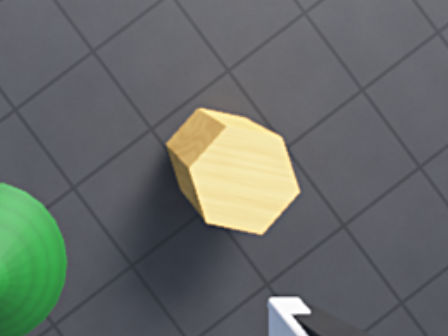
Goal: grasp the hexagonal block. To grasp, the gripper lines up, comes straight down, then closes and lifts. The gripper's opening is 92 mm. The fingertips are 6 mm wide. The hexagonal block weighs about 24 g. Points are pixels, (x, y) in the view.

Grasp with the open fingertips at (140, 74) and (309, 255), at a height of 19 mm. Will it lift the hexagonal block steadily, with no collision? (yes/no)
yes
